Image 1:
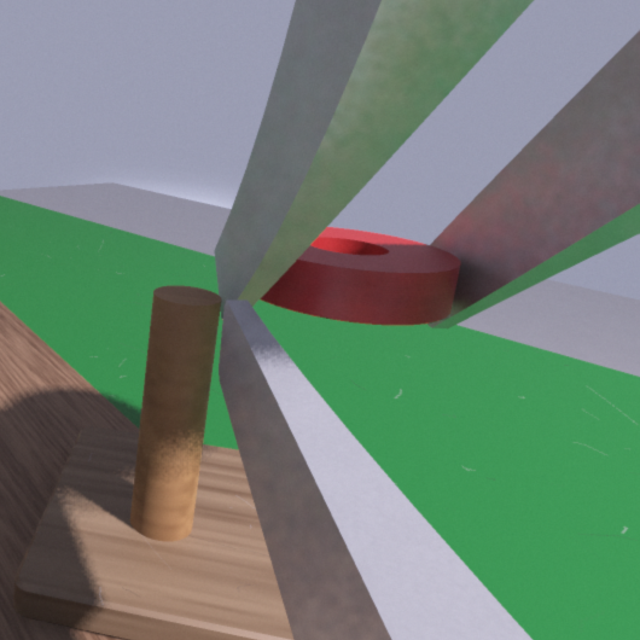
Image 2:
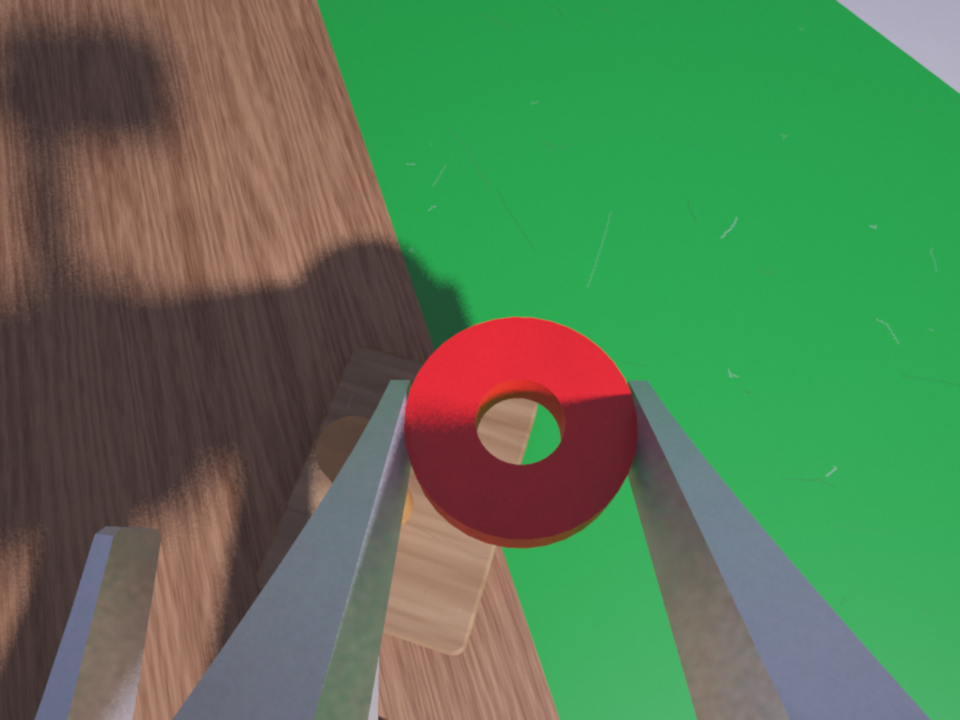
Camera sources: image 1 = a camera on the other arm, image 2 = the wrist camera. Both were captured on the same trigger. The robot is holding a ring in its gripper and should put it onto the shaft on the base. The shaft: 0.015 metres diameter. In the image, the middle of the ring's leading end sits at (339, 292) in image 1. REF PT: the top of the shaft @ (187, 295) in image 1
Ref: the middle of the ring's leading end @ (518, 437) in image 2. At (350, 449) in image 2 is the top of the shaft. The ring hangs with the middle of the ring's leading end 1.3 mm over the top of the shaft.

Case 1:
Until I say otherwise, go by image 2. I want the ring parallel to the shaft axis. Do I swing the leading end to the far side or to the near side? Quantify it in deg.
0 deg
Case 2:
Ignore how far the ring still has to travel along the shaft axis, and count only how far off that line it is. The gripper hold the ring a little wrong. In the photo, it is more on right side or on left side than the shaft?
Right side
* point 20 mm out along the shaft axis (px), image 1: (197, 206)
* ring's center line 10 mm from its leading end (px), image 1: (346, 250)
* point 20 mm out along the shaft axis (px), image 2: (330, 419)
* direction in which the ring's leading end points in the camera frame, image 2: [0.02, 0.40, 0.92]
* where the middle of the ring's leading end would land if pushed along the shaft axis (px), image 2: (518, 439)
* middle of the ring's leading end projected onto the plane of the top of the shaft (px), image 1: (338, 298)
